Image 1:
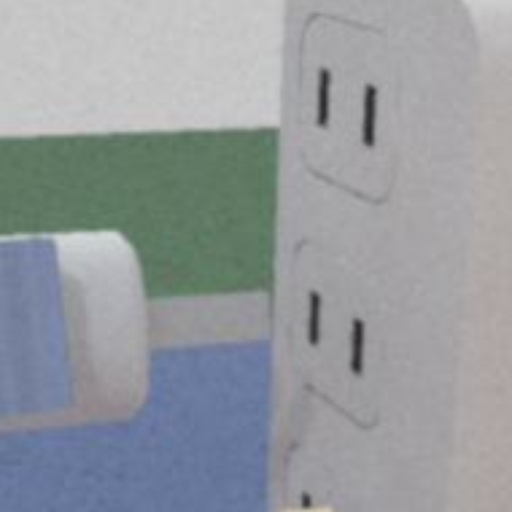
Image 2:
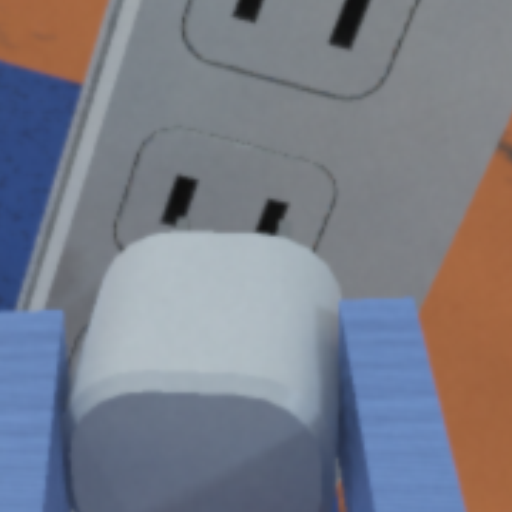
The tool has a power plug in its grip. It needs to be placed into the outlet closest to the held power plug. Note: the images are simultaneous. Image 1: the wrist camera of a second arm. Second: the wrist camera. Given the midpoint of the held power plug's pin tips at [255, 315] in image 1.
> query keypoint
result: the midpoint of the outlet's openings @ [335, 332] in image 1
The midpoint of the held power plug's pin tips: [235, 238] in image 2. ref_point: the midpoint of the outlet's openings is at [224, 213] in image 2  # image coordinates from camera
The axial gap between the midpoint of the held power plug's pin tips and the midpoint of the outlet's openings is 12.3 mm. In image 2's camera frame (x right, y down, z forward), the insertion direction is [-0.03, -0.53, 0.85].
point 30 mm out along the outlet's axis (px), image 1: [129, 359]
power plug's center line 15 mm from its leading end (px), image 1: [144, 323]
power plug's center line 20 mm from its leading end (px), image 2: [220, 325]
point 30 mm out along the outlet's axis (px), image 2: [232, 346]
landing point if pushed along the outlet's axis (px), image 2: [232, 189]
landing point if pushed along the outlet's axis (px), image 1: [335, 305]
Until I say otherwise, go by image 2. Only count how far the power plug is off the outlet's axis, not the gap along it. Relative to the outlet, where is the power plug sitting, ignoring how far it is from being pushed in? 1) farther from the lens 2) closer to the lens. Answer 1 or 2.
2
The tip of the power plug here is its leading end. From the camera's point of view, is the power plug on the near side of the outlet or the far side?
The near side.
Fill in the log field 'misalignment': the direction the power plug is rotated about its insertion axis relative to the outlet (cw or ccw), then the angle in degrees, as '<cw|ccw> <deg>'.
ccw 19
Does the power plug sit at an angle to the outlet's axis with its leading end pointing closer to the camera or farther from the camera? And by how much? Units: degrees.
3° farther
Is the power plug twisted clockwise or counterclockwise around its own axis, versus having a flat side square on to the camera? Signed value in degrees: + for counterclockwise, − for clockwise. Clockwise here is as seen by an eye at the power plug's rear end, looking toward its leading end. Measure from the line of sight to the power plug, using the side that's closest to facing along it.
9
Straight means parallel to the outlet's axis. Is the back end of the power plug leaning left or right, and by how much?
Left, 7°
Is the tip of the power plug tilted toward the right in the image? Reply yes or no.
yes
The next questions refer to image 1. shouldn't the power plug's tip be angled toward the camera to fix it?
no
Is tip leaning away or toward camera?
toward
